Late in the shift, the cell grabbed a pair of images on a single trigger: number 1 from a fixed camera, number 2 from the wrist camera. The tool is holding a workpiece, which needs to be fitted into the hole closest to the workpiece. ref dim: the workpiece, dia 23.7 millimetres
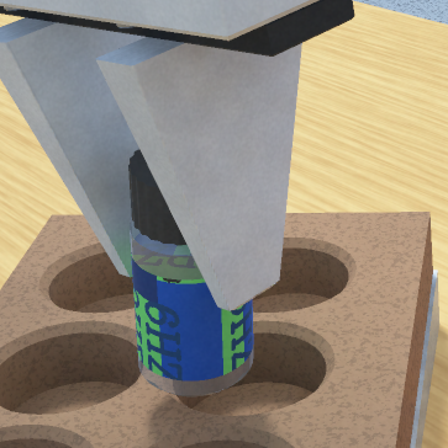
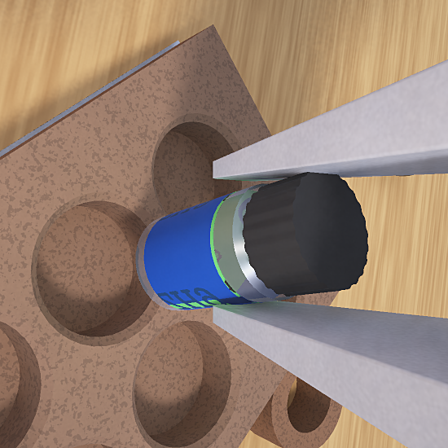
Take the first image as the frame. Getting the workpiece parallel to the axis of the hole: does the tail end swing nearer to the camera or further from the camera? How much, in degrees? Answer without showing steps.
Further, 6°
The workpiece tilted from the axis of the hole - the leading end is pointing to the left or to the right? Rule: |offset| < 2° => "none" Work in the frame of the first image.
Left
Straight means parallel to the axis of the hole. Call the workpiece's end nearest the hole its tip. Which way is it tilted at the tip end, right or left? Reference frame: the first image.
left
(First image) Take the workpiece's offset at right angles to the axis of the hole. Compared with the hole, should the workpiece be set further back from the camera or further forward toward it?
Further back
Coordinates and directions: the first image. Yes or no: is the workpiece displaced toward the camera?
Yes
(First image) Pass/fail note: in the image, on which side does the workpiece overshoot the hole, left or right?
Left
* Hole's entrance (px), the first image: (249, 365)
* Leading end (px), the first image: (196, 366)
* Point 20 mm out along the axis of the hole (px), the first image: (240, 285)
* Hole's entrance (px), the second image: (107, 267)
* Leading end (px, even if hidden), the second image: (171, 263)
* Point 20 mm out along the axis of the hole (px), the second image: (152, 267)
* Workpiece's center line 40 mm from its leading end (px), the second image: (293, 236)
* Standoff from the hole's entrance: 7.2 mm
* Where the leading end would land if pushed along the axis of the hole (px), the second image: (155, 263)
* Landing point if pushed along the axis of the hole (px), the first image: (200, 395)
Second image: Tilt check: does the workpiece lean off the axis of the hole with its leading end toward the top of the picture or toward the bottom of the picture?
Down
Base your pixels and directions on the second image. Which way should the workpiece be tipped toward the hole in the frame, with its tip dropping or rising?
rising
